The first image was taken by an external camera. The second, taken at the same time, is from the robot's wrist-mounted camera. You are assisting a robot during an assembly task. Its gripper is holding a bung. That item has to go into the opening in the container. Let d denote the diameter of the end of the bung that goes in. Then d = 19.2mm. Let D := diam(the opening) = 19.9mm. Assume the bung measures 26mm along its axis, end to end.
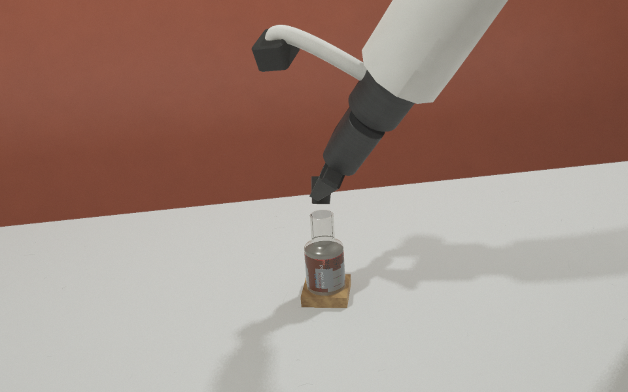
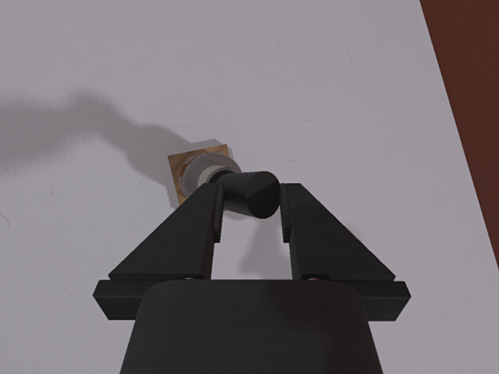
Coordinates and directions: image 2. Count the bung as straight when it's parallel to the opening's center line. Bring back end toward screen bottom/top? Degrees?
Toward screen bottom, 2°

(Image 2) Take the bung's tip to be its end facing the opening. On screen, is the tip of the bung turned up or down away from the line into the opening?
down

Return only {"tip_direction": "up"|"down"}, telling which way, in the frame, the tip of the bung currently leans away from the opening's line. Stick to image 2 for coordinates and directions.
{"tip_direction": "down"}

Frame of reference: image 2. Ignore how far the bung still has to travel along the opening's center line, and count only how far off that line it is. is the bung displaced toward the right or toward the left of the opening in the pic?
toward the left

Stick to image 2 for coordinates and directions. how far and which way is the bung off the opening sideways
1.4 mm left

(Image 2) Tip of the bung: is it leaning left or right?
Left.
